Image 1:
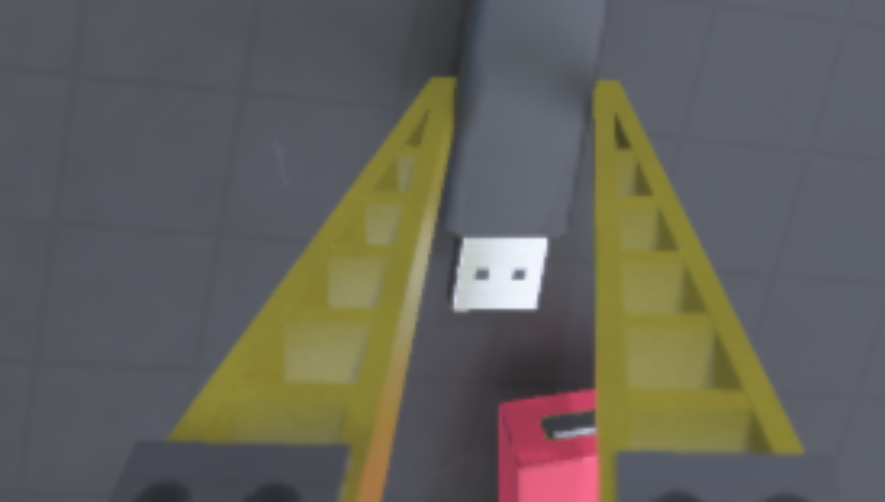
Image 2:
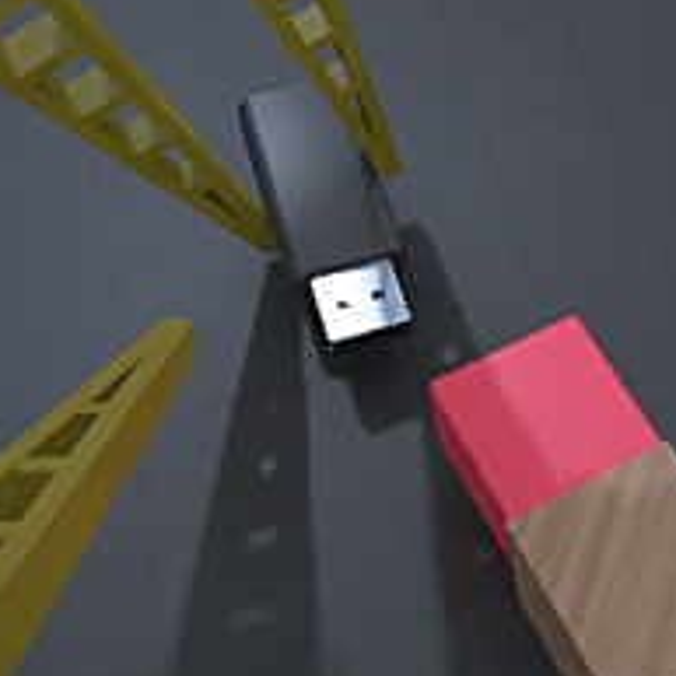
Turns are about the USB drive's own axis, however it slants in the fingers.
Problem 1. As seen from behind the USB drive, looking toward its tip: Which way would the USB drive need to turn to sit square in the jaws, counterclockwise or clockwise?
clockwise

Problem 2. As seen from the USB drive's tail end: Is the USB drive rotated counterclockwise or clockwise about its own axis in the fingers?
counterclockwise

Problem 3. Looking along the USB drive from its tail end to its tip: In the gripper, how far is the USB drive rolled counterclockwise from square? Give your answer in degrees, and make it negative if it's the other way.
17
